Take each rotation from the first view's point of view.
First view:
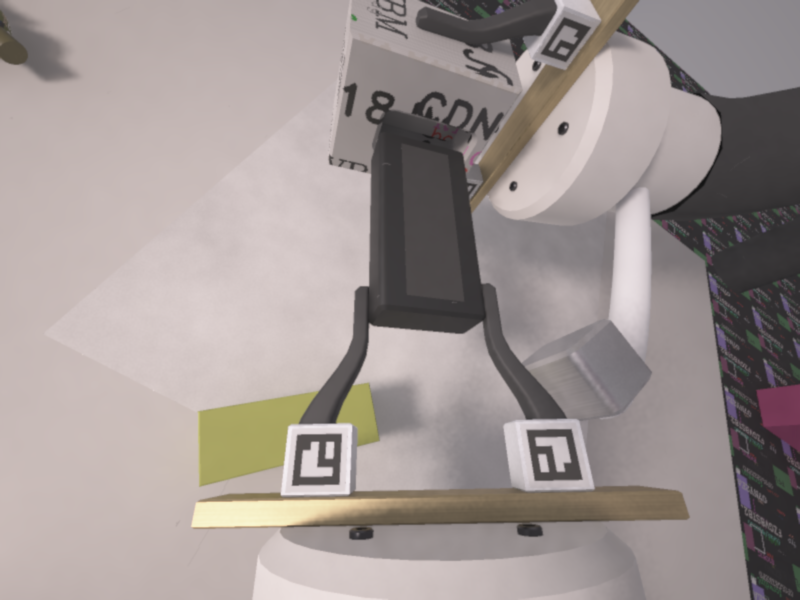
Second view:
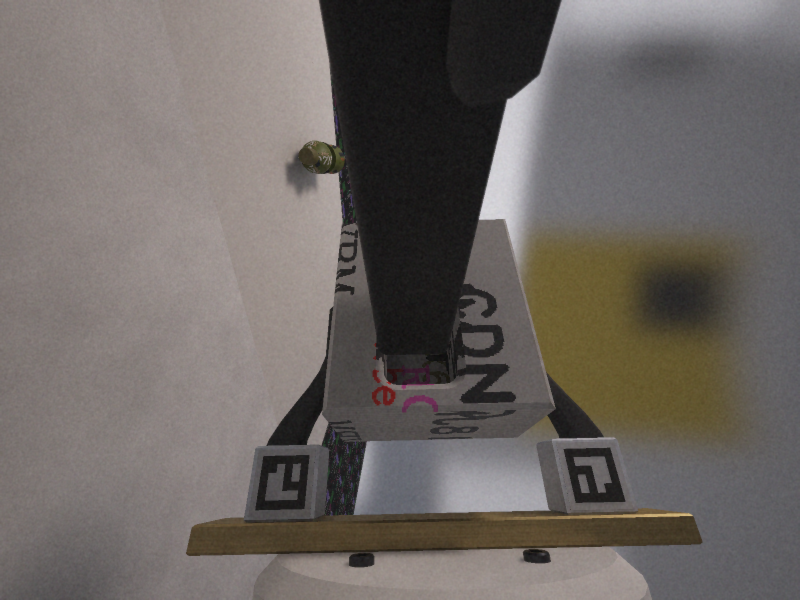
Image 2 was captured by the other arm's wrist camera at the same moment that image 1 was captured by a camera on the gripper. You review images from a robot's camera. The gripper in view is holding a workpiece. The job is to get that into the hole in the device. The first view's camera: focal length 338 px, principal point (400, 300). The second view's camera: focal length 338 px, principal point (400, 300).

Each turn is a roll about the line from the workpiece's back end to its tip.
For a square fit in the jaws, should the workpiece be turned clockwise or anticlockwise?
Anticlockwise
